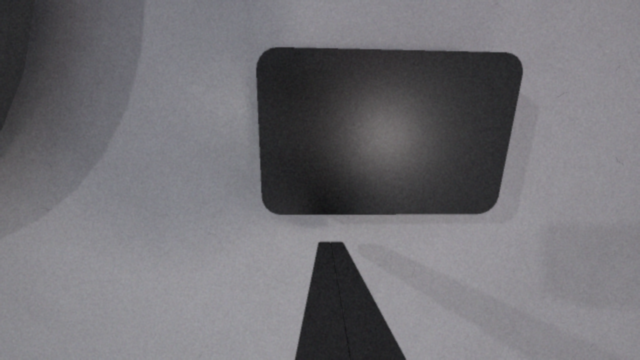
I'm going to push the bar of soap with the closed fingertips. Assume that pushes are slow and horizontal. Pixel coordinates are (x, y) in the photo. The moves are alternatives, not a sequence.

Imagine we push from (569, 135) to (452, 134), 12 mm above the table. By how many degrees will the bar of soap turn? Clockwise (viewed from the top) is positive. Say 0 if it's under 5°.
0

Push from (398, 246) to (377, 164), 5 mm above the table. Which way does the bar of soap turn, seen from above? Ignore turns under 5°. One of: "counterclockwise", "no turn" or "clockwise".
no turn

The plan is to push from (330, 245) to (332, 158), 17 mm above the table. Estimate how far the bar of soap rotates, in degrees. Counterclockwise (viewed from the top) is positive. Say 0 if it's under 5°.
-14

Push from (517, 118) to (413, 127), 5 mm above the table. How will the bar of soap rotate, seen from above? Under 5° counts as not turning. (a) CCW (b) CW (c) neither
c
